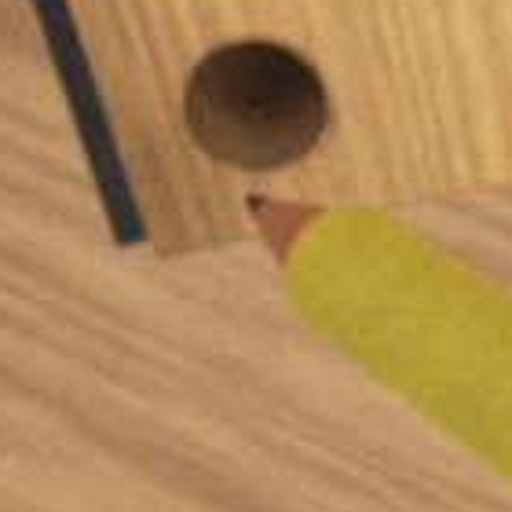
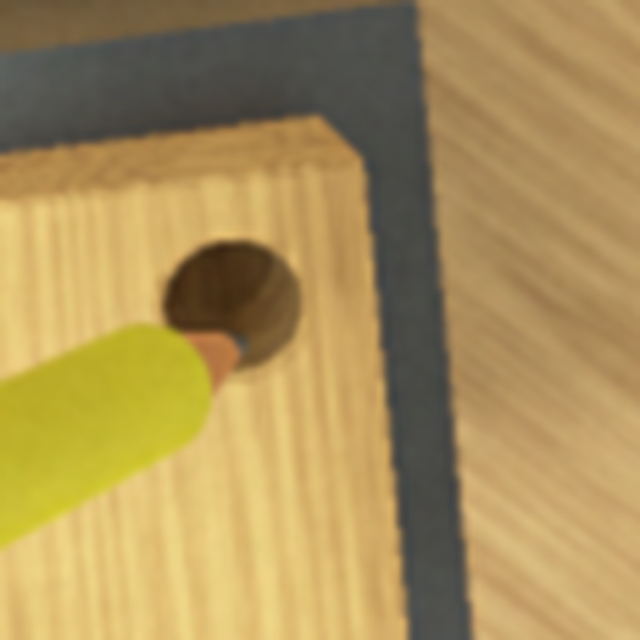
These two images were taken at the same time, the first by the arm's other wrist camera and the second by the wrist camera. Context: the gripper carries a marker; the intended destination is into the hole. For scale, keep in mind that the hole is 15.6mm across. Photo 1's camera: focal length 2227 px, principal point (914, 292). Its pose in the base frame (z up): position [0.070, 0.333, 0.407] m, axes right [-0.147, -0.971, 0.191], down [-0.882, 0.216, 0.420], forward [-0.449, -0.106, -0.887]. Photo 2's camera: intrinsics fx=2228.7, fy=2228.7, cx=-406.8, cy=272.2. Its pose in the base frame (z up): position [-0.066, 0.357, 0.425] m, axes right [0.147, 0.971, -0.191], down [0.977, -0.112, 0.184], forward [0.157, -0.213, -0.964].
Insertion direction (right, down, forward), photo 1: [-0.19, -0.42, 0.89]
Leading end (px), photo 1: (250, 200)
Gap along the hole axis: 23.2 mm
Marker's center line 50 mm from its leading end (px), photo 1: (487, 367)

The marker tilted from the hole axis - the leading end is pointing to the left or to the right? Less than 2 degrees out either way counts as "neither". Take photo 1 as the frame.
Left

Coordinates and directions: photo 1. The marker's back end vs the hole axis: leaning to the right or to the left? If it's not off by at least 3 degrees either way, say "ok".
Right
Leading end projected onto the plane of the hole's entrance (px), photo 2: (223, 298)

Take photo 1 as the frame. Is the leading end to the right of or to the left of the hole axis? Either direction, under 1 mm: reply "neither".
Right

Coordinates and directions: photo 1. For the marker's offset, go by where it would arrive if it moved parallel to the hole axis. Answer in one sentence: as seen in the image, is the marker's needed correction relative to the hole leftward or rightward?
Its needed correction is leftward.
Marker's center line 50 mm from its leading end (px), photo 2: (14, 455)
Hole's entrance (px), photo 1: (254, 111)
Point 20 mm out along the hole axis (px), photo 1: (240, 179)
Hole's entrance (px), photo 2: (233, 307)
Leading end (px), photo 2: (242, 342)
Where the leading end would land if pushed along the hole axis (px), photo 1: (266, 119)

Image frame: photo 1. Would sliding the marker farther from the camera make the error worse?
Yes

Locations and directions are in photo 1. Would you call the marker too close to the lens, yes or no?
No

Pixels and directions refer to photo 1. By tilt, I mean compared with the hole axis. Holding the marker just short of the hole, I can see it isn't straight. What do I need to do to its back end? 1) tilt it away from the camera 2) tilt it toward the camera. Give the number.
1
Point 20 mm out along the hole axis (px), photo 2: (249, 345)
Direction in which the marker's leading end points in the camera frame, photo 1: [-0.62, -0.31, 0.72]
